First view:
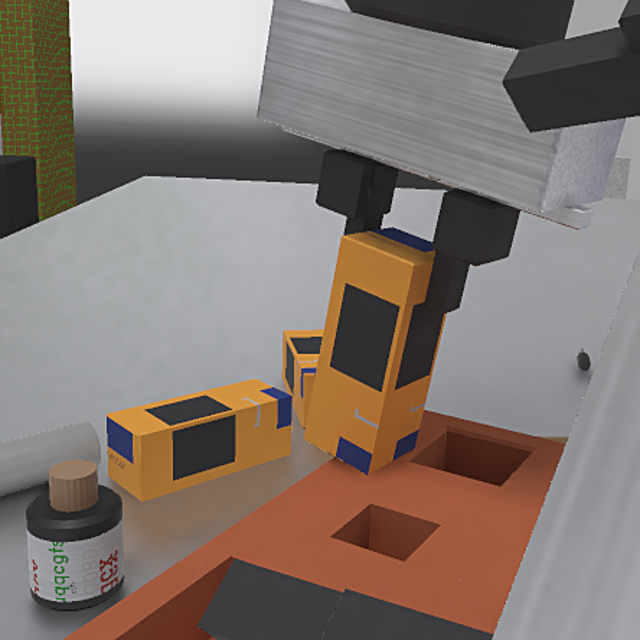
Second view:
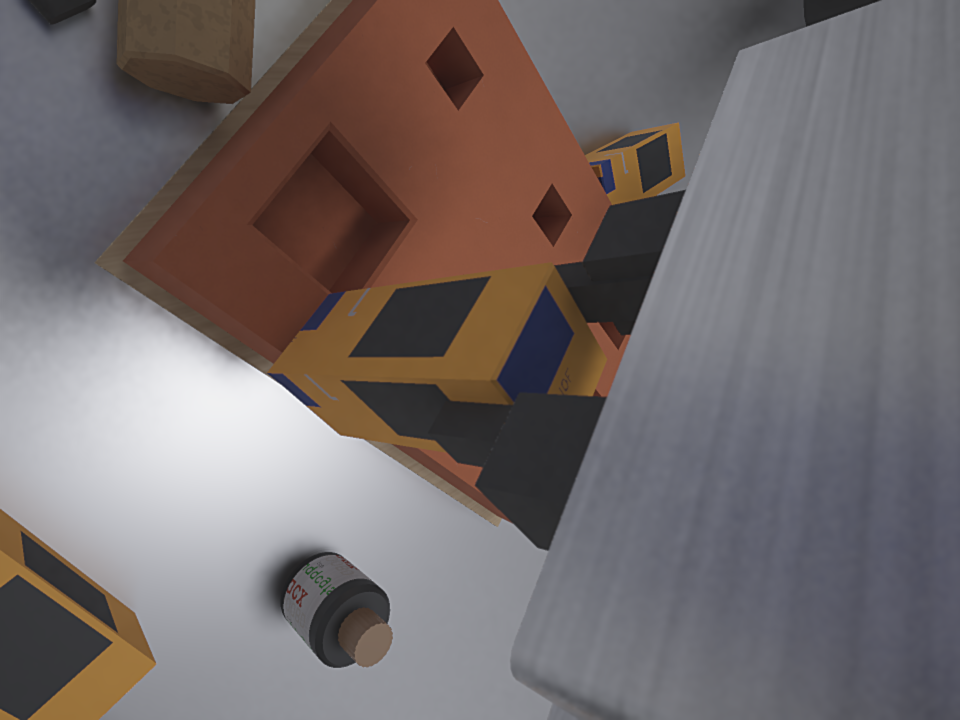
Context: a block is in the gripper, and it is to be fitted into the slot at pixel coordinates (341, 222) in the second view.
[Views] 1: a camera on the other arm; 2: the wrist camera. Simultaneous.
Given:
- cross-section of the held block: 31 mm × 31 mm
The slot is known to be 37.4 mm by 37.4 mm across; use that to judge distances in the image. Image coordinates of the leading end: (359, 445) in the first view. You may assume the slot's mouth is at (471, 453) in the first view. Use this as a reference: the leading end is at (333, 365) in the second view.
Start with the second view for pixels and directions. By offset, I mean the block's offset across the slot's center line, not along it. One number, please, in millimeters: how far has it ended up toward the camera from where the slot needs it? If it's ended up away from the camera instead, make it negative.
+0.9 mm

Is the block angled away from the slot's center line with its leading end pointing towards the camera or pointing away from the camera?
Towards

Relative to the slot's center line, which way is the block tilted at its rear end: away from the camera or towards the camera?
Away

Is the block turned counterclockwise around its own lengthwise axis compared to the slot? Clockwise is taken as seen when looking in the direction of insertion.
No
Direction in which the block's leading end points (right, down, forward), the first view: [-0.20, 0.92, 0.33]
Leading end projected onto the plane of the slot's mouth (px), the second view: (328, 364)
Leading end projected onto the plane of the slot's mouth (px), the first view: (359, 451)
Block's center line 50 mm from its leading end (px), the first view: (384, 326)
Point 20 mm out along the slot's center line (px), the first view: (475, 405)
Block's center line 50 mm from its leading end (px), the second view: (449, 366)
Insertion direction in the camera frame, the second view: [-0.67, -0.14, 0.73]

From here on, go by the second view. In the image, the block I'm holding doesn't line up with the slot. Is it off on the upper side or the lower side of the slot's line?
lower

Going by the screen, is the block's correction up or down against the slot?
The correction is up on the screen.
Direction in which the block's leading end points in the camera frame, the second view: [-0.76, 0.00, 0.66]

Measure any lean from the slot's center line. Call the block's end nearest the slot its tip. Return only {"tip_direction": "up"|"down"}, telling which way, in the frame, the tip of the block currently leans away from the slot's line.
{"tip_direction": "down"}

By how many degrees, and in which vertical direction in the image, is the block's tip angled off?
8° down

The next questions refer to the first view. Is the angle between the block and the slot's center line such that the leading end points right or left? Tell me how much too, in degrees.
Left, 9 degrees
